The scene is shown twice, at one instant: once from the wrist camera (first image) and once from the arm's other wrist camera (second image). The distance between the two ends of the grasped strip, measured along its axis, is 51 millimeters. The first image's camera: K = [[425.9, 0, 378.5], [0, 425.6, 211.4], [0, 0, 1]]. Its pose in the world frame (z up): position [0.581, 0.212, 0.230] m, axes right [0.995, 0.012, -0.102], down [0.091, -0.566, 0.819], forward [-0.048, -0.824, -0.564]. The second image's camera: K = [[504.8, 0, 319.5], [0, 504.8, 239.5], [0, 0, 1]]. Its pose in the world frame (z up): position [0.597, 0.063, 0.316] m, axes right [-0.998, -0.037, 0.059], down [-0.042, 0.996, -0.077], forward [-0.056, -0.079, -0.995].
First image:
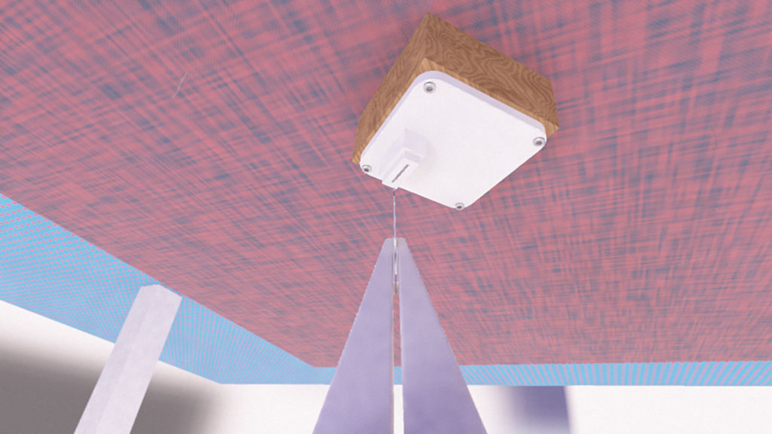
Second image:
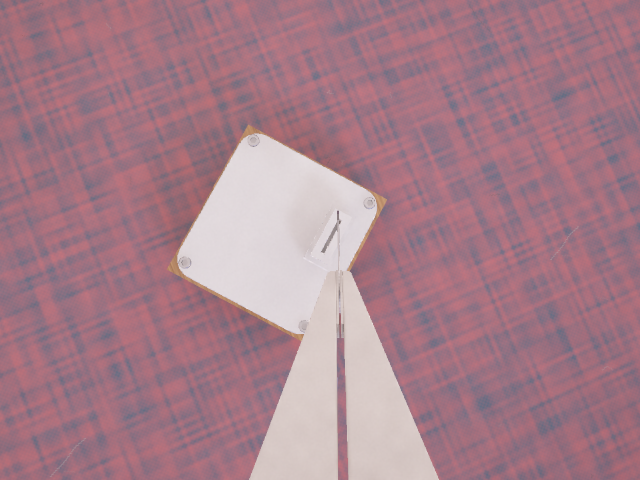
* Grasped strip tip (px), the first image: [394, 202]
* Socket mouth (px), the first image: [400, 174]
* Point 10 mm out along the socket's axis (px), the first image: [398, 189]
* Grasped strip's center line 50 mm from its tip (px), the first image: [395, 255]
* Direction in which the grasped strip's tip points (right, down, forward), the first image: [0.02, -0.43, 0.90]
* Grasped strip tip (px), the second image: [338, 228]
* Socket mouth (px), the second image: [331, 236]
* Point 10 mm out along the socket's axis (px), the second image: [333, 234]
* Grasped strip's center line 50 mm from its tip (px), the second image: [339, 291]
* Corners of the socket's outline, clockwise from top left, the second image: [338, 218], [341, 220], [324, 253], [320, 251]
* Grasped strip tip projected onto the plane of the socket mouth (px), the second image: [334, 232]
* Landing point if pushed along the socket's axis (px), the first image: [397, 176]

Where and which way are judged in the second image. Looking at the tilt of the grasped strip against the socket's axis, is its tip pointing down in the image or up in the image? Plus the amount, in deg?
Up, 30°

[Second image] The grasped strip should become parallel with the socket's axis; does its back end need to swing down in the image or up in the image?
Up

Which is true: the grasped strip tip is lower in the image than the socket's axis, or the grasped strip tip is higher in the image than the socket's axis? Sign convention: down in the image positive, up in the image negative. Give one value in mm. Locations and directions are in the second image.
-1.8

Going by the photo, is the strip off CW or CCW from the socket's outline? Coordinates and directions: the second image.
It's off 31° CCW.

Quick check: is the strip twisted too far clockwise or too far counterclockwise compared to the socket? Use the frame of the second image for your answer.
counterclockwise

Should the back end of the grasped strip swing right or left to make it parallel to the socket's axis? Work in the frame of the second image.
Right

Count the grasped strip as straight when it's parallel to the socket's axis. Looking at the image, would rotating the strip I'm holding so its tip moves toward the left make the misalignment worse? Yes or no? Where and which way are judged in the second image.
No

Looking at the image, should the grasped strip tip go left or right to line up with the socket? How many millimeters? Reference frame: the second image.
Left, 1.5 mm

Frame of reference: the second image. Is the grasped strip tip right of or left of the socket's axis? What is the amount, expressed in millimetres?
Right, 1.5 mm

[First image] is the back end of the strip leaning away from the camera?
no

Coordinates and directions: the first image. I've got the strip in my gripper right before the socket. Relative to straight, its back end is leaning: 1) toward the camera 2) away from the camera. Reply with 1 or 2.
1
